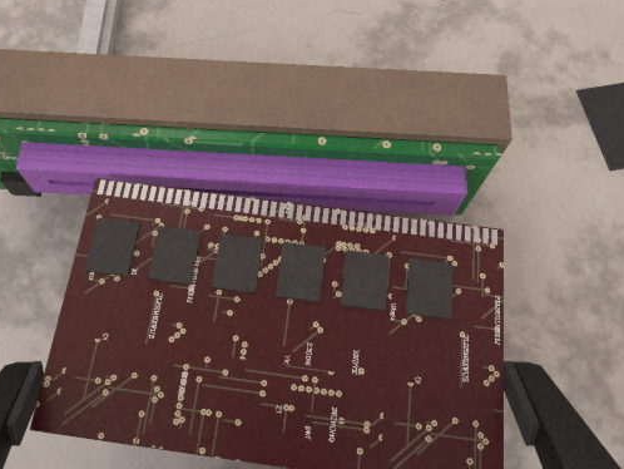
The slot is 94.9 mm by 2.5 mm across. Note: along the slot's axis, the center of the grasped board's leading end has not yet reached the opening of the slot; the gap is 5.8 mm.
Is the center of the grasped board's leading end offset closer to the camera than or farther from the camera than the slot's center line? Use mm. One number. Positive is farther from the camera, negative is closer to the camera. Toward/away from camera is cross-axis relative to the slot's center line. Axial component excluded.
-10
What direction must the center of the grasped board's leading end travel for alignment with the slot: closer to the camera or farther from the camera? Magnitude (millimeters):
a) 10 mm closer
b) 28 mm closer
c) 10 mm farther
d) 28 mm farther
c
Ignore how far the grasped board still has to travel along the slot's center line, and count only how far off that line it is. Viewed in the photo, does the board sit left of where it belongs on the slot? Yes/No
No
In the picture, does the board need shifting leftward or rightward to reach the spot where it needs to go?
It needs shifting leftward.
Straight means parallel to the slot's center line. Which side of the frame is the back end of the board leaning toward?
Left
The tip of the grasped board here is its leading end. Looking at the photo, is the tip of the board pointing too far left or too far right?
It's pointing too far right.
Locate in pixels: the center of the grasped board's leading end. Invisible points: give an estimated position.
[296, 204]
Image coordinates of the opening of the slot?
[240, 193]
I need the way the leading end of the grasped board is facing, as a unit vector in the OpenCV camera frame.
[0.13, -0.90, 0.41]
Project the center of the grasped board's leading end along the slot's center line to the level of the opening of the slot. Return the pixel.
[297, 181]
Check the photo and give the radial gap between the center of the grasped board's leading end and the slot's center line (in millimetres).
16 mm
